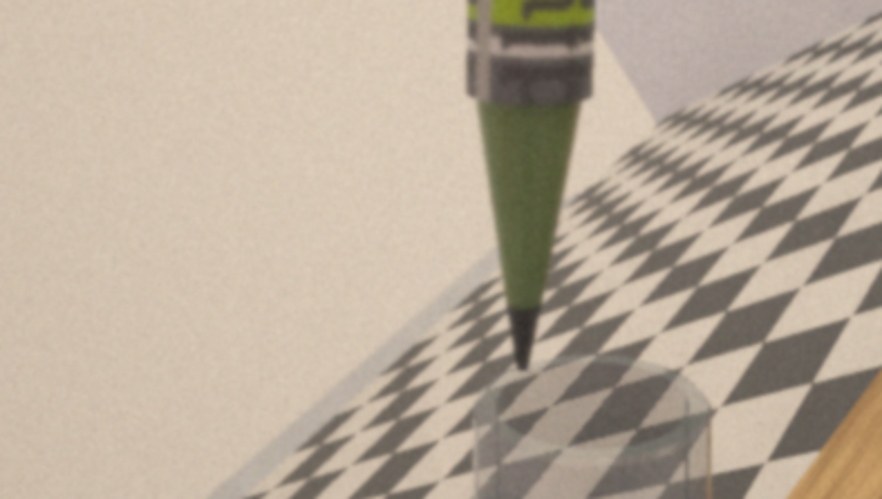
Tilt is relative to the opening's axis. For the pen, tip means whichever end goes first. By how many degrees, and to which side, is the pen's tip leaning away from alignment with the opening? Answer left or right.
1.6 degrees, left

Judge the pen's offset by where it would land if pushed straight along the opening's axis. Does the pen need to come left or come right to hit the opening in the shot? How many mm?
Right, 5.7 mm

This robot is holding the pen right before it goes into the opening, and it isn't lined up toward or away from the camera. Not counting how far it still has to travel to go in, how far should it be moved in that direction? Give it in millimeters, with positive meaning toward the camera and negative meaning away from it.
-0.8 mm

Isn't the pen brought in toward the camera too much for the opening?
Yes

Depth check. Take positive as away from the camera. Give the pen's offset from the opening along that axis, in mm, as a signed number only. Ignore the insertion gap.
-0.8
